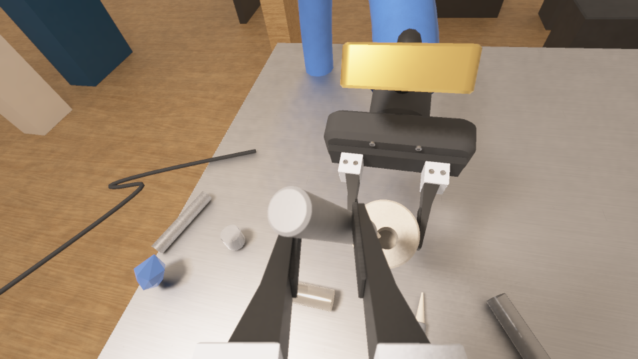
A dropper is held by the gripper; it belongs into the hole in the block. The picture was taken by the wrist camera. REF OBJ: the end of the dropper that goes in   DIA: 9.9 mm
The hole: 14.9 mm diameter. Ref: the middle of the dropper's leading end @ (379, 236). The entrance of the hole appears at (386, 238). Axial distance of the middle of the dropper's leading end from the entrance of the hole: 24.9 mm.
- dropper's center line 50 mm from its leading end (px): (353, 229)
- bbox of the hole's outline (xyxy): [375, 226, 398, 249]
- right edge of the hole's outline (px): (398, 237)
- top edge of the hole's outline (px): (385, 226)
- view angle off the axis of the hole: 3°
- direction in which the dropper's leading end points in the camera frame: [0.40, 0.23, 0.89]
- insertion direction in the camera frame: [0.20, 0.24, 0.95]
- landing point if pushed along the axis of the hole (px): (379, 238)
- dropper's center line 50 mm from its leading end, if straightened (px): (378, 229)

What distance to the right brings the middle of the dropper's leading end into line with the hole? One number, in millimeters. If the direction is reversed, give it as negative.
4.8
